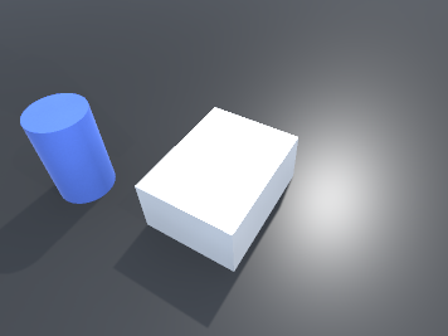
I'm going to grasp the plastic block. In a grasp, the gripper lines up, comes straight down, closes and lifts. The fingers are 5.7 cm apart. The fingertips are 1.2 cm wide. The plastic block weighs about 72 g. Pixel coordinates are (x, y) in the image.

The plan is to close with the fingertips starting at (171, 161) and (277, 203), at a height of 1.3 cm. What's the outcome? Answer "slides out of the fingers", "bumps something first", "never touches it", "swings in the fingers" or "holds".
holds
